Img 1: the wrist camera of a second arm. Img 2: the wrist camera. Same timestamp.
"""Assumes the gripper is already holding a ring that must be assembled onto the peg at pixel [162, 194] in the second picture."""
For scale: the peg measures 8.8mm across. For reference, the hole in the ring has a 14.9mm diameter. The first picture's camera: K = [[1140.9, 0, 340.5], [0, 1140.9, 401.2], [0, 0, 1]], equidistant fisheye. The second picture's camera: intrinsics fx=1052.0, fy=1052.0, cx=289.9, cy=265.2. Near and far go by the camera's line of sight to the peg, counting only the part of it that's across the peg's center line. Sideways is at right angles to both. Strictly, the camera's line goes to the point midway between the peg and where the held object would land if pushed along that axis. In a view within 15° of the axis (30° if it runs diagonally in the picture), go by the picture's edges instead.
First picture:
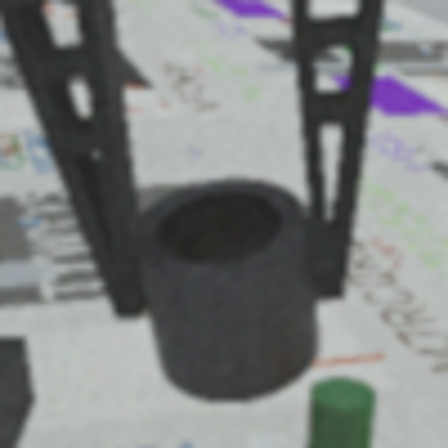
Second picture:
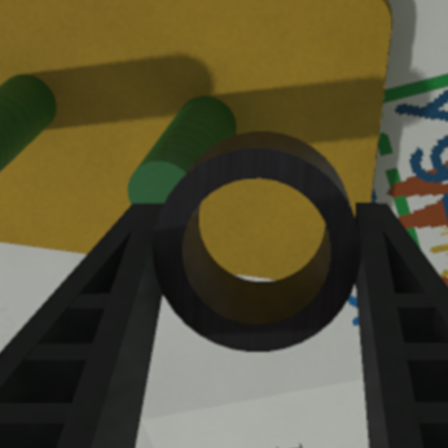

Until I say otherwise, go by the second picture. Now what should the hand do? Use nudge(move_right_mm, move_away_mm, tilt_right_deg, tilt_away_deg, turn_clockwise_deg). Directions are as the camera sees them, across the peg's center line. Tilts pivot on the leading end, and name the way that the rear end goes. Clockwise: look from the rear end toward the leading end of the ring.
nudge(-12.1, 6.3, 0, 17, 0)
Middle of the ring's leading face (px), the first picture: (239, 348)
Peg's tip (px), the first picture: (343, 392)
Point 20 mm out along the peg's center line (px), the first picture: (354, 248)
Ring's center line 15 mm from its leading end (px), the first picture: (224, 253)
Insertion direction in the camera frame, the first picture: [-0.07, 0.87, 0.48]
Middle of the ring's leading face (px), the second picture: (262, 219)
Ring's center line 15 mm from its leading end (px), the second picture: (257, 244)
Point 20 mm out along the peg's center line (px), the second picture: (114, 267)
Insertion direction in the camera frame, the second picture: [0.15, -0.45, 0.88]
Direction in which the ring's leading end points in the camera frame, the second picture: [0.00, -0.21, 0.98]
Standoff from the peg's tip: 5.8 mm
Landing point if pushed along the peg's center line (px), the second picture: (270, 200)
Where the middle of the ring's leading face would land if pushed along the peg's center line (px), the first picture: (238, 388)
